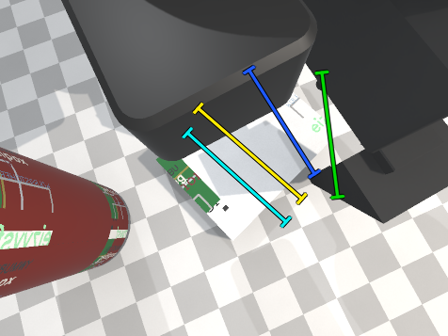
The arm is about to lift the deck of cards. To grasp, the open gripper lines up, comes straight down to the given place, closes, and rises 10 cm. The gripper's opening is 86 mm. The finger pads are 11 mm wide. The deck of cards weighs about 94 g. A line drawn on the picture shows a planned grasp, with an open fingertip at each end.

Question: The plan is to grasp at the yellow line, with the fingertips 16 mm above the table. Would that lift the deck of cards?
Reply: Yes
